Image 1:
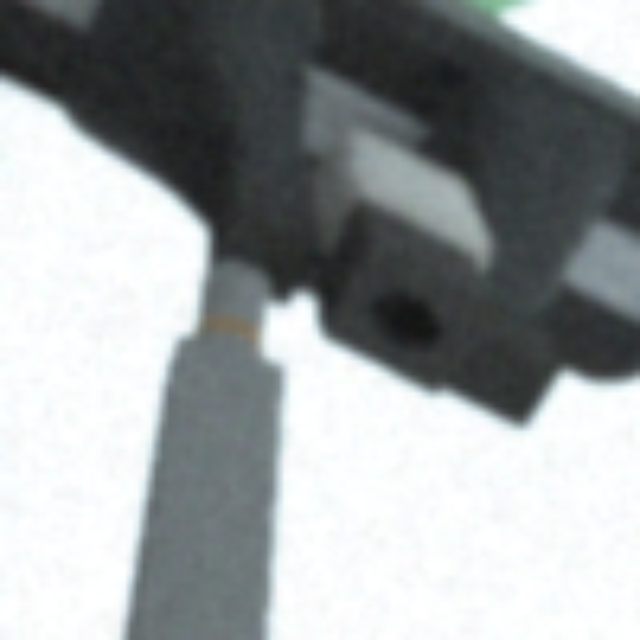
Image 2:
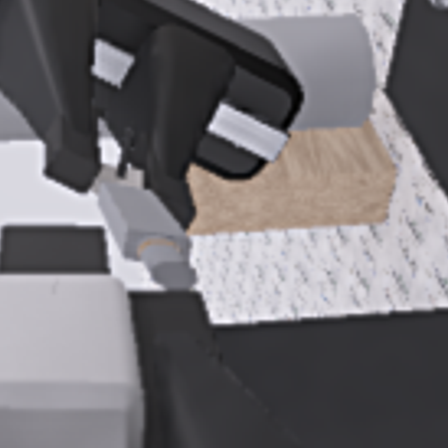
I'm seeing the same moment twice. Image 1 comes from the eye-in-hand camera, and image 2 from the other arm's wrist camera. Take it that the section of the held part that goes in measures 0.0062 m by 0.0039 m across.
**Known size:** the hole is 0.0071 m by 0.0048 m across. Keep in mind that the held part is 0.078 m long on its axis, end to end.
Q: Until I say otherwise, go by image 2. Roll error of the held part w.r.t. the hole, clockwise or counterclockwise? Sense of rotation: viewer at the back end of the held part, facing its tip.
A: counterclockwise
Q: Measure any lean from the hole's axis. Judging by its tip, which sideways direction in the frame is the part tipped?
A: Right
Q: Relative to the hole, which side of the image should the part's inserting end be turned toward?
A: Left
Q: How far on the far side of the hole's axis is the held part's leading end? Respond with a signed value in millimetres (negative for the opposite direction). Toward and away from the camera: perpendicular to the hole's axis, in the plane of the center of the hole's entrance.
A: 5.2
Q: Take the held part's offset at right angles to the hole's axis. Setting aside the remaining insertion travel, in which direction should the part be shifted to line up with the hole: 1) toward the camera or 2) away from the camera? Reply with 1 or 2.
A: 1
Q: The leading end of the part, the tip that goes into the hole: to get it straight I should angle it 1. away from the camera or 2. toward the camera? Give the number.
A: 1
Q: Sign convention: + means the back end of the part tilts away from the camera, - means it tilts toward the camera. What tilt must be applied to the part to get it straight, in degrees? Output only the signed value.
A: -11
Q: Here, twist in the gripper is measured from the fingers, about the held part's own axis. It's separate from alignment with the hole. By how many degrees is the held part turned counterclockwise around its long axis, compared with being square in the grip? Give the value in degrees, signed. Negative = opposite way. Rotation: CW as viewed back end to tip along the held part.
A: -15
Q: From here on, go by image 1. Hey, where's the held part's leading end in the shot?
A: x=235, y=283
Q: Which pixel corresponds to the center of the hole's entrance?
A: x=405, y=321
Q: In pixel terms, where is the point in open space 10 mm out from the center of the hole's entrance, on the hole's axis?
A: x=414, y=357
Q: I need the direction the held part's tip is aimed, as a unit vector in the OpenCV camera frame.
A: [0.10, -0.48, 0.87]
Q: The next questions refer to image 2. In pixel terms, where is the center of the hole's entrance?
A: x=52, y=263
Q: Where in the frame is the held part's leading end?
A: x=174, y=275
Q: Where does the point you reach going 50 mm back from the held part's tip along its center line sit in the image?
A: x=128, y=203
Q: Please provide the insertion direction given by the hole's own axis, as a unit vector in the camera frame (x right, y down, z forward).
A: [-0.02, 0.22, -0.98]
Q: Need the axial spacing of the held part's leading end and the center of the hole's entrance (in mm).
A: 3.5 mm
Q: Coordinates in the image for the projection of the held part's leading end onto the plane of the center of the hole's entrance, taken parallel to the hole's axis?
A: x=177, y=288
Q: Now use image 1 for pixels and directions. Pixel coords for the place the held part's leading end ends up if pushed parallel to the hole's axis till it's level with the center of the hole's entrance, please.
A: x=235, y=272
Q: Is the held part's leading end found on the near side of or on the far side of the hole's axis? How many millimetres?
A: near side, 6.4 mm
